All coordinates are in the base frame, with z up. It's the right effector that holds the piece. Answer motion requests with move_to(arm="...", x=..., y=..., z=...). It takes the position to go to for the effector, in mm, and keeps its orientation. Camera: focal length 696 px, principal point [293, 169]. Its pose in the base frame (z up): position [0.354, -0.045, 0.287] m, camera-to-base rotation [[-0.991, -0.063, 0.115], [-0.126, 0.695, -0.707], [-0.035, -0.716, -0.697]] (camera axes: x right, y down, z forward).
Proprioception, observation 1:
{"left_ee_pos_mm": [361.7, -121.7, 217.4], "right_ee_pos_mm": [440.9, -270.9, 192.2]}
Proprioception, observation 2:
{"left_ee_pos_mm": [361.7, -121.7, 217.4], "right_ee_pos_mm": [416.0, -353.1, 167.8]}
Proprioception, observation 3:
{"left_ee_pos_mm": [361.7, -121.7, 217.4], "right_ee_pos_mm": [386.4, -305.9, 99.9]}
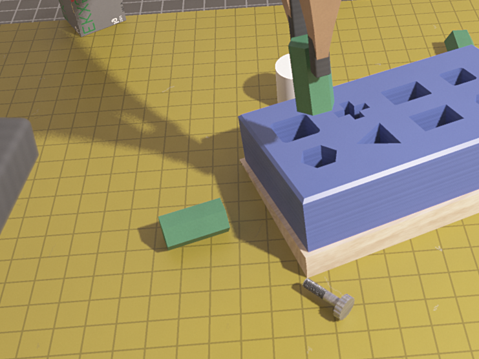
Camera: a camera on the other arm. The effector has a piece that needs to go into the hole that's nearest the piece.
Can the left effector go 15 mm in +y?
move_to(arm="left", x=361.7, y=-106.7, z=217.4)
